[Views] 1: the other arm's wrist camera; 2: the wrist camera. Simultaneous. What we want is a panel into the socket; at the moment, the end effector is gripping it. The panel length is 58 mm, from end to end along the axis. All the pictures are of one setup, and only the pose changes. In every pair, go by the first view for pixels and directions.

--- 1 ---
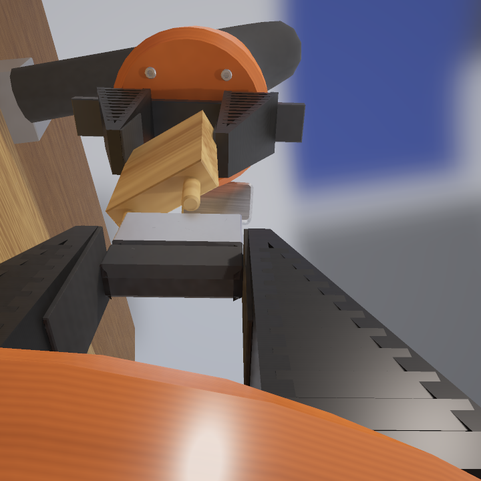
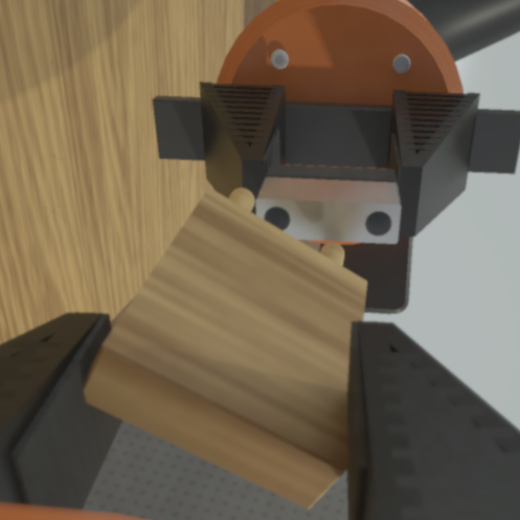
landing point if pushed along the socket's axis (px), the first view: x=155, y=227

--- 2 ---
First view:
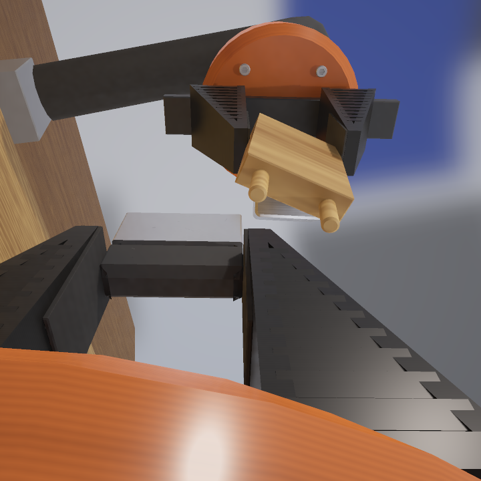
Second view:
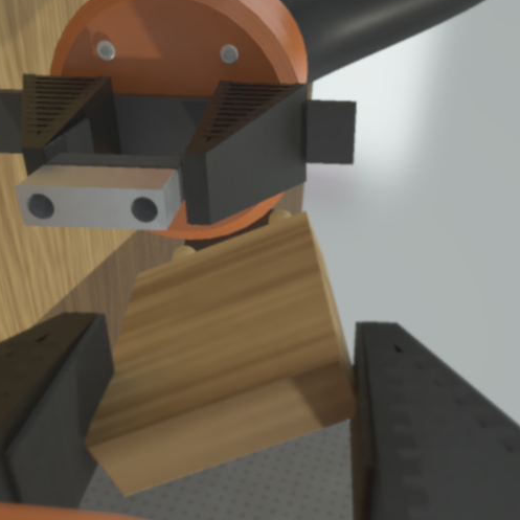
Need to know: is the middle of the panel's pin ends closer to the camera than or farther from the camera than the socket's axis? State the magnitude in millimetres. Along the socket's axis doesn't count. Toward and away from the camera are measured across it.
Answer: closer, 3.4 mm
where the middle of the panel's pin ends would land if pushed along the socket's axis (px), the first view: x=295, y=213
